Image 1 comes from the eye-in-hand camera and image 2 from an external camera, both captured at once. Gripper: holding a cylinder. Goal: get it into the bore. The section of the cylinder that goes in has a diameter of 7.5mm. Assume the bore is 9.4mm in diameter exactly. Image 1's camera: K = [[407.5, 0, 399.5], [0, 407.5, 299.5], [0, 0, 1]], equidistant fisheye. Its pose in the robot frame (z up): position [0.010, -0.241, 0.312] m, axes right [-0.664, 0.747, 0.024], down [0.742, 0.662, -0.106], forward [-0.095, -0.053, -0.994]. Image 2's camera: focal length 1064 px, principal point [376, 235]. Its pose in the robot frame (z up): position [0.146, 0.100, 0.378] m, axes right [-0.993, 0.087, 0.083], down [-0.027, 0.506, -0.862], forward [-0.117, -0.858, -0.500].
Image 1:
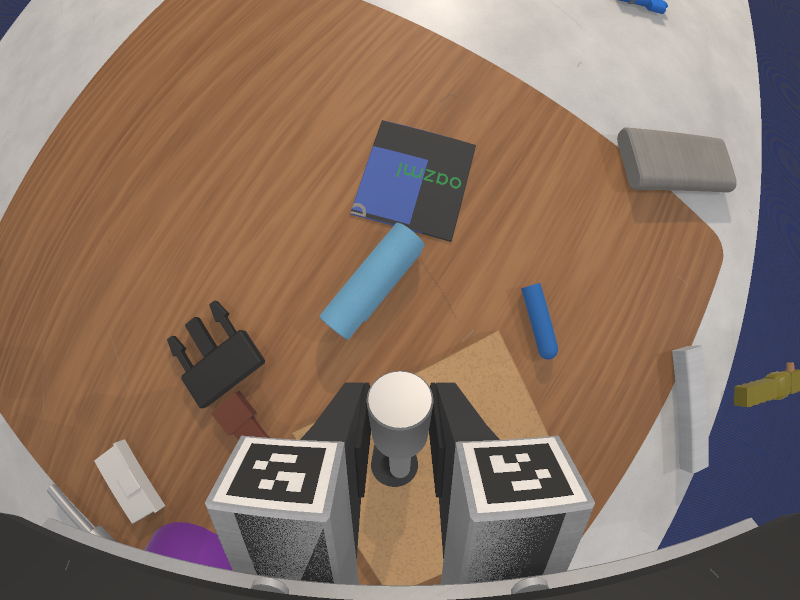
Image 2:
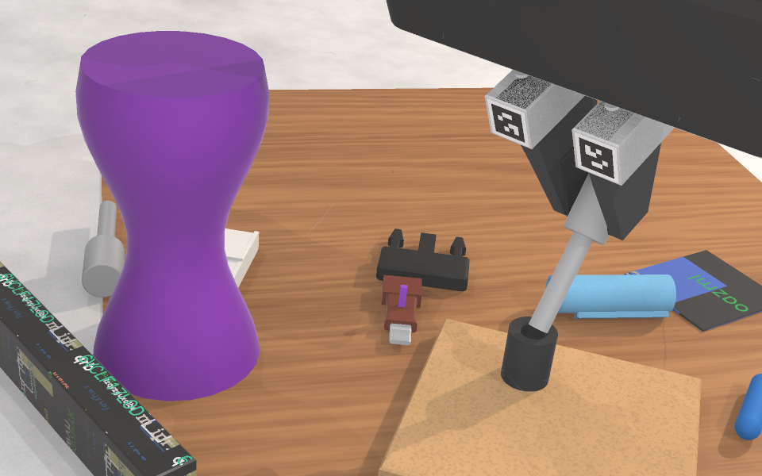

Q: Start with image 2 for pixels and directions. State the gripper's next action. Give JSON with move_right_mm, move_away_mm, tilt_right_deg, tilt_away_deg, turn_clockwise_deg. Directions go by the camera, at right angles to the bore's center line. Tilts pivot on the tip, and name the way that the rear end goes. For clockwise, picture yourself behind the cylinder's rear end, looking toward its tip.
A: {"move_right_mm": -1.5, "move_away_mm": 1.5, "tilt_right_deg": -15, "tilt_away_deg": -31, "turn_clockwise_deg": 0}
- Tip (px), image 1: [400, 468]
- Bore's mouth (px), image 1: [394, 465]
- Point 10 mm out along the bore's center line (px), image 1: [394, 473]
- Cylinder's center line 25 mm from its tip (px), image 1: [400, 447]
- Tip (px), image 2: [537, 328]
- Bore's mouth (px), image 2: [533, 330]
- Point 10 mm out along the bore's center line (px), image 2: [537, 307]
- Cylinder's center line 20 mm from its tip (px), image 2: [562, 278]
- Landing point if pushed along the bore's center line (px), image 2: [536, 333]
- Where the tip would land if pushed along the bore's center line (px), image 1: [399, 466]

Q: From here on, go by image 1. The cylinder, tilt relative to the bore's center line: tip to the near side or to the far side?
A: Far side

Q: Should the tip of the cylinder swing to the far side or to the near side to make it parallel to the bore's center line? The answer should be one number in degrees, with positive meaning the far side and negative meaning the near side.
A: -34
